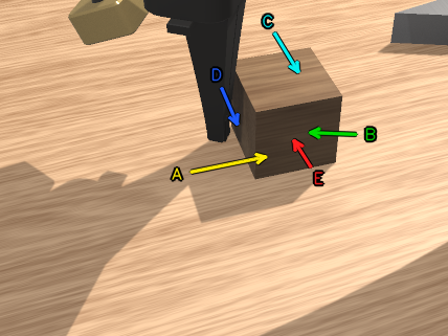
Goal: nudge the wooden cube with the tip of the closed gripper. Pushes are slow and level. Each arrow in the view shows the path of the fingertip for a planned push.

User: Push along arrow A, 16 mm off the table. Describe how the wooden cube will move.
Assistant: It slides, and turns counterclockwise by about 20° (seen from above).
